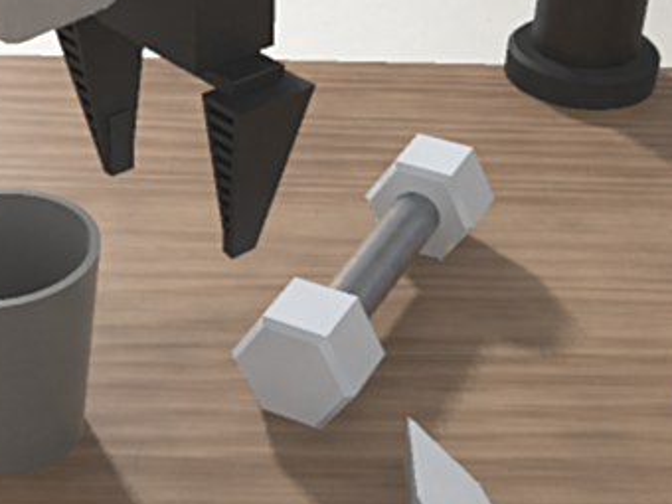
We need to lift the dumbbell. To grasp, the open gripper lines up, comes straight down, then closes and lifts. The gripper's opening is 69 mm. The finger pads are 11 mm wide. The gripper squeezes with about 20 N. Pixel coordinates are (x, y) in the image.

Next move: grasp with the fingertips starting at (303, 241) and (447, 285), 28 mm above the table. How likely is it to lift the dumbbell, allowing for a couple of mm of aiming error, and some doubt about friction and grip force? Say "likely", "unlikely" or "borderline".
borderline
